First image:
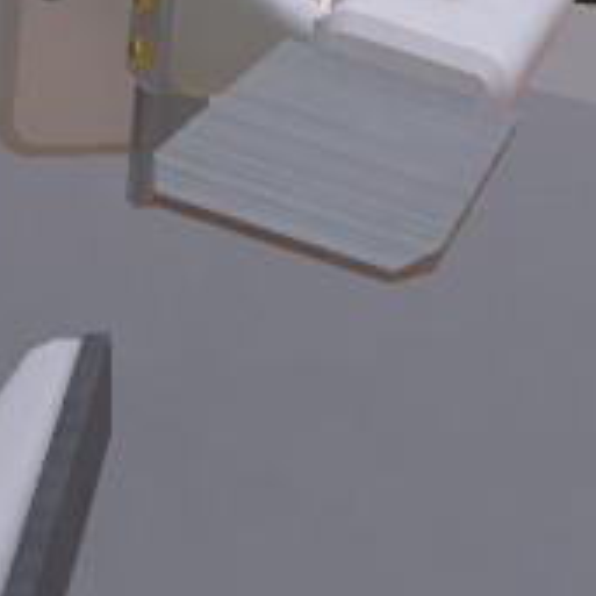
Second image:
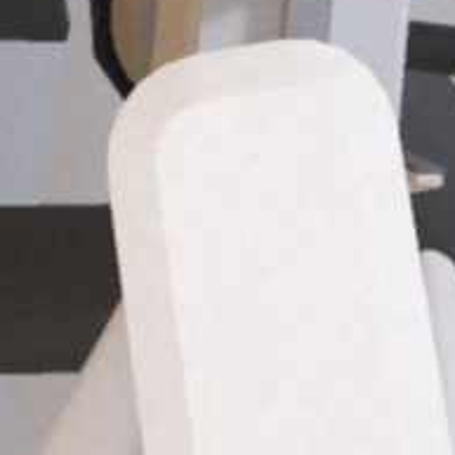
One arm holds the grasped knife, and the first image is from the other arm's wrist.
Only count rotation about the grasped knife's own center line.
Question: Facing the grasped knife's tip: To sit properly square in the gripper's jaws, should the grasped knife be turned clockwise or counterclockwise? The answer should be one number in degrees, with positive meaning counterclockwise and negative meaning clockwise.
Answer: 11.6

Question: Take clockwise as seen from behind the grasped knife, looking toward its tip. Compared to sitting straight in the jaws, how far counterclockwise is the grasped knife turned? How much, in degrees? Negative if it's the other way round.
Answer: 11.6
